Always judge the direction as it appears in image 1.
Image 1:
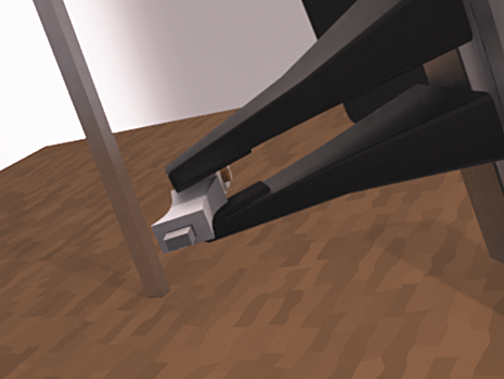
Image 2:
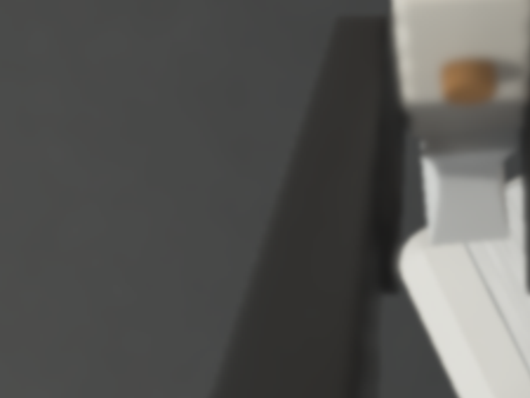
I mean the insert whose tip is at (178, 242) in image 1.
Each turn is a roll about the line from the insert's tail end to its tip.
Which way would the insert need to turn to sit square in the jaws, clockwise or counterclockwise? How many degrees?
counterclockwise, 6°

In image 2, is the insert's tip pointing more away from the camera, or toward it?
away
